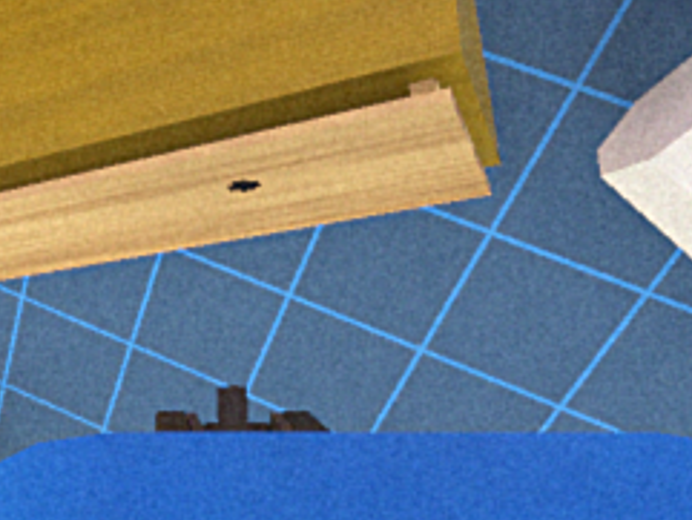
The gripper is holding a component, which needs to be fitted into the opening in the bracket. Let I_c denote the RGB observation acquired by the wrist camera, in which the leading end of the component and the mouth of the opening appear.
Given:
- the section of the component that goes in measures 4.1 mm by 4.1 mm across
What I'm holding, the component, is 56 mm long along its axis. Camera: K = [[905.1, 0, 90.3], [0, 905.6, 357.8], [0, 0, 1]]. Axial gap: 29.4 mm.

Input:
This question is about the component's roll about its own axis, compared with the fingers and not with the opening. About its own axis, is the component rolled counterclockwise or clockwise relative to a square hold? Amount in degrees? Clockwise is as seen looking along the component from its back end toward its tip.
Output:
Hard to tell from this view: somewhere between 17° clockwise and 27° counterclockwise. I'd look again from closer, or from another side.
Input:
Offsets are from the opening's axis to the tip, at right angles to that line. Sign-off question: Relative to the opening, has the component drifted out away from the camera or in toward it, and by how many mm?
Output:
In toward the camera, 2.0 mm
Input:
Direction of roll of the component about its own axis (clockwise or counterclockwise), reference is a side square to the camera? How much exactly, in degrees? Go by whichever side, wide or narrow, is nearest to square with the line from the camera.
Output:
Can't tell exactly from this view: probably between 28° clockwise and 16° counterclockwise. A closer look or another angle would help.
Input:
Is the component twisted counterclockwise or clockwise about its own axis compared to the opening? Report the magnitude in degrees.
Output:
Can't tell exactly from this view: probably between 34° clockwise and 11° counterclockwise. I'd look again from closer, or from another side.
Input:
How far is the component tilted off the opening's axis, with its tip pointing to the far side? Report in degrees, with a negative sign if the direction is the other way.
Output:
0
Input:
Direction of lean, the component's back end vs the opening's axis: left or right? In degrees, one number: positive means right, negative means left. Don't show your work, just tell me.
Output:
0
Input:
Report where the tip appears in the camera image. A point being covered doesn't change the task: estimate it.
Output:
(231, 387)
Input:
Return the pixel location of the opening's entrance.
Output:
(243, 186)
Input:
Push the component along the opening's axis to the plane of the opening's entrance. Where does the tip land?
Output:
(225, 181)
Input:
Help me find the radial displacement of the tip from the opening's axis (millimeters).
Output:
3.2
